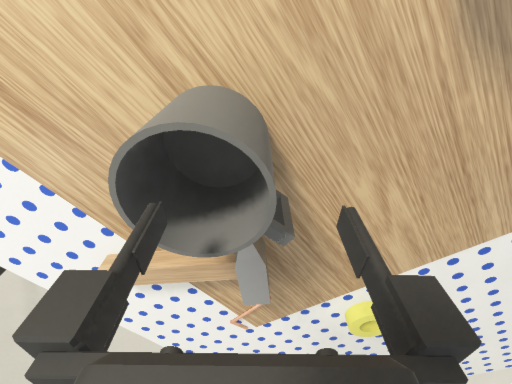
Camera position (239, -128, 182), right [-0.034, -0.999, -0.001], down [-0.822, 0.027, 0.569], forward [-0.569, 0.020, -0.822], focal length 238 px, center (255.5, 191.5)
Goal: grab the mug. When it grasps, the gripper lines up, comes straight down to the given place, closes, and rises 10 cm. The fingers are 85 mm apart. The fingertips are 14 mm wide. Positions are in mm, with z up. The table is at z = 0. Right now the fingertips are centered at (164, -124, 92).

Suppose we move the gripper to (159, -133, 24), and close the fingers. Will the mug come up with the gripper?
Yes.

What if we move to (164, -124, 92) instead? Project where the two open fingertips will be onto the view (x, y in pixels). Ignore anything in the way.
(165, 212) and (338, 216)

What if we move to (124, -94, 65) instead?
(149, 233) and (274, 235)
